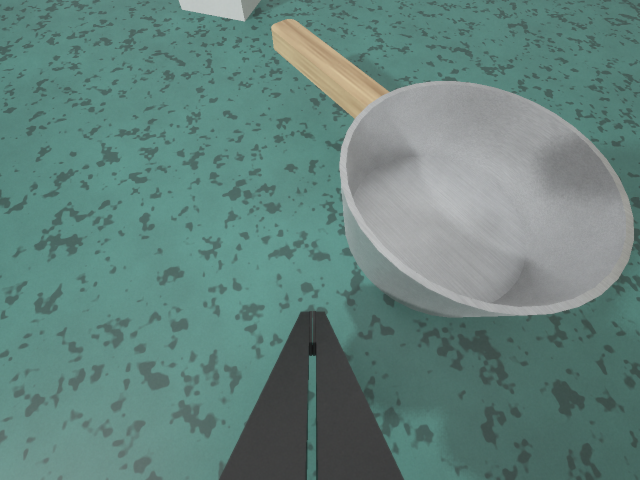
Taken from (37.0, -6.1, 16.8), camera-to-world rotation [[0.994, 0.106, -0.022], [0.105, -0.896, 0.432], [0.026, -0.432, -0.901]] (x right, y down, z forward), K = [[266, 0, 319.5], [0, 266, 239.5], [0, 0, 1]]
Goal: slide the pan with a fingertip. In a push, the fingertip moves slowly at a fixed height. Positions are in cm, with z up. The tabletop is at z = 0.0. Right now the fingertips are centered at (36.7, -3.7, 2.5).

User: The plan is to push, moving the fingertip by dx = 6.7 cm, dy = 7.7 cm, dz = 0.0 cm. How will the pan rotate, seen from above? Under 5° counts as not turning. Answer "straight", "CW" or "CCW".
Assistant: straight
